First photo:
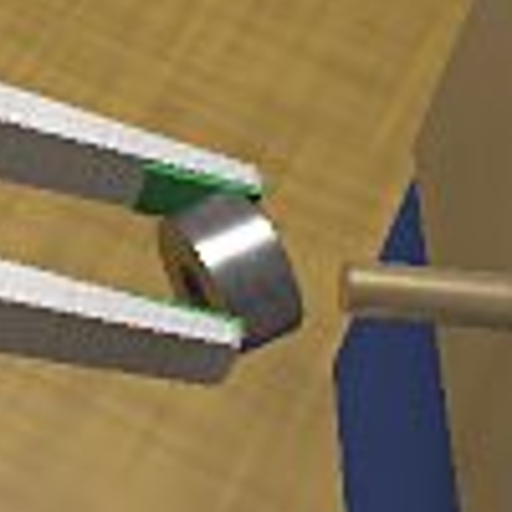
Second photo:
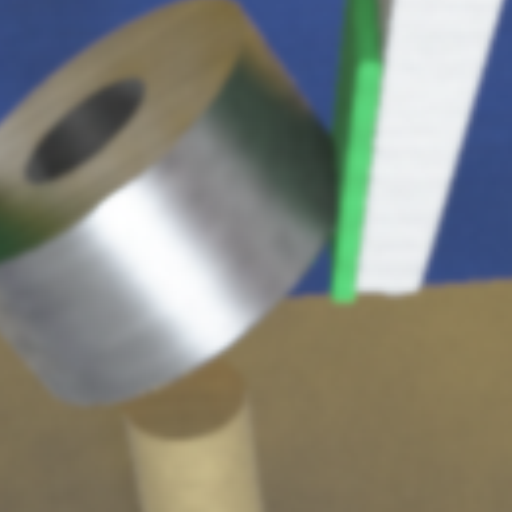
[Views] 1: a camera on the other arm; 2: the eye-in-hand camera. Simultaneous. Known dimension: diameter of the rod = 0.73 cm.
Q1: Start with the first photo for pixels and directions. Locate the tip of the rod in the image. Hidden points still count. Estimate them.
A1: [344, 287]
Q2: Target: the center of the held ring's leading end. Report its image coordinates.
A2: [262, 259]
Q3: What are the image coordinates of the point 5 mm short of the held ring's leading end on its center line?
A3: [228, 274]
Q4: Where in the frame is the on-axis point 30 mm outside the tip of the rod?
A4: [111, 264]
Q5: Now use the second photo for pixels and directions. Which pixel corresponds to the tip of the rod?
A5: [184, 396]
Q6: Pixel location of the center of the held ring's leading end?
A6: [194, 271]
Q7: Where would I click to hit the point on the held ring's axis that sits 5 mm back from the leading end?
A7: [140, 202]
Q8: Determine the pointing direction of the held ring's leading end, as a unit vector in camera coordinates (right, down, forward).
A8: [0.57, 0.61, 0.55]
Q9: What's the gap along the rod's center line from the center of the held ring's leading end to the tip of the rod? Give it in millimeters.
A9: 10.8 mm
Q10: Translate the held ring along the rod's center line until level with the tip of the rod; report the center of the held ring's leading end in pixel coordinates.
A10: [215, 417]
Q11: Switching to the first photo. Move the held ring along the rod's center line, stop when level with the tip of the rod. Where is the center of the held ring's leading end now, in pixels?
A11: [346, 267]
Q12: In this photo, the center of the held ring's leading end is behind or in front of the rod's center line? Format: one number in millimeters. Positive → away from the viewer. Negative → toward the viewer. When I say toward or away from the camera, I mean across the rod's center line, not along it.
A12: -0.5
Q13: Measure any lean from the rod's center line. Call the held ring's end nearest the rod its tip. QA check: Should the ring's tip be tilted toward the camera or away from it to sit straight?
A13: The tip should be tilted 10° toward the camera.
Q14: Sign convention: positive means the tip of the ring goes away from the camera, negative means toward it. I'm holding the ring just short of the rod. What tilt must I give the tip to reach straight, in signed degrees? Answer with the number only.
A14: -10
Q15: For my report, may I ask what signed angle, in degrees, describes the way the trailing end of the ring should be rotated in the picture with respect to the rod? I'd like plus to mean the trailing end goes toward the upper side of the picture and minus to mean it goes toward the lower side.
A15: +29°
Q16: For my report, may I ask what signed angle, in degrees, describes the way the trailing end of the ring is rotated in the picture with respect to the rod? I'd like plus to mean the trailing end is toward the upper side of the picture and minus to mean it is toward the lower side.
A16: -29°
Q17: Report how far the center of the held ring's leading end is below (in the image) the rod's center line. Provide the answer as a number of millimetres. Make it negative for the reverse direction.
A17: -2.6
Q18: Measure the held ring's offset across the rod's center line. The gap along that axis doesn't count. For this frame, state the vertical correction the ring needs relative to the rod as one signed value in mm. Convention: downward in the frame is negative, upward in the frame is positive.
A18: -2.6 mm
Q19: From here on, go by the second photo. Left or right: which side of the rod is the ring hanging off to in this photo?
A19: right
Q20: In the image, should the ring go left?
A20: Yes
